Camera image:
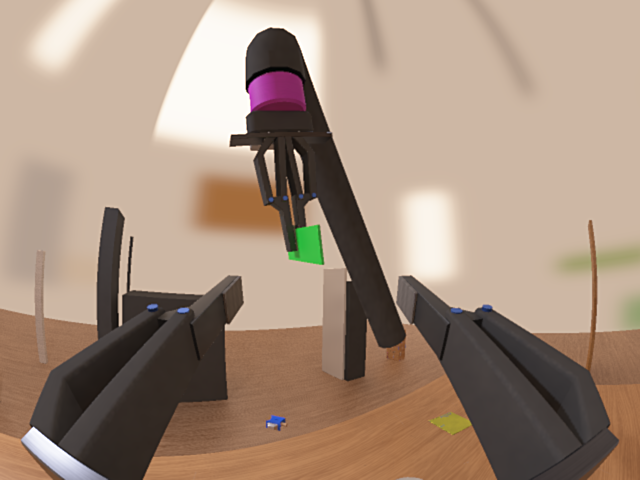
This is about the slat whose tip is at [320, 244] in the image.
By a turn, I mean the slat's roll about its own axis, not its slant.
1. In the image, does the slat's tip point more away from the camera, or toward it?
Toward
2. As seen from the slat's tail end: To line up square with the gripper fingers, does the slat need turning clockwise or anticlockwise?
Clockwise
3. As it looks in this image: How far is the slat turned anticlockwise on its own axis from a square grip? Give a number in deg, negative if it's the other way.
-2
